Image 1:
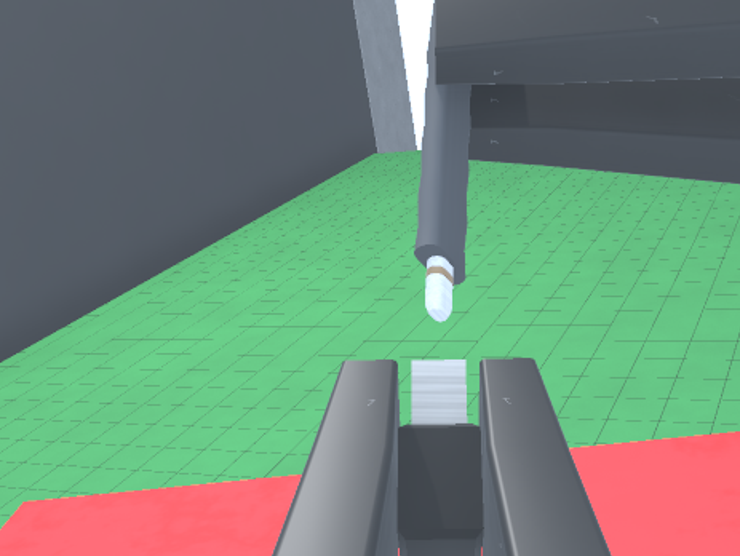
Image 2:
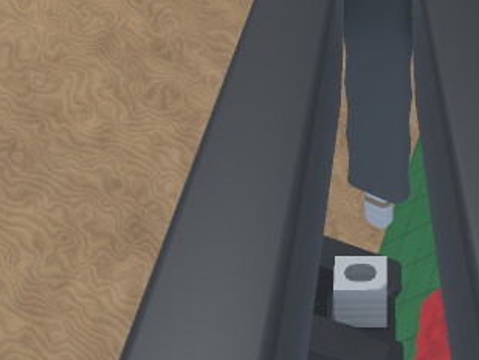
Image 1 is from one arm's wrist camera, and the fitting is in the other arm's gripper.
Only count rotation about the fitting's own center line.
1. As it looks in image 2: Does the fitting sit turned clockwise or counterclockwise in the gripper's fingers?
Clockwise
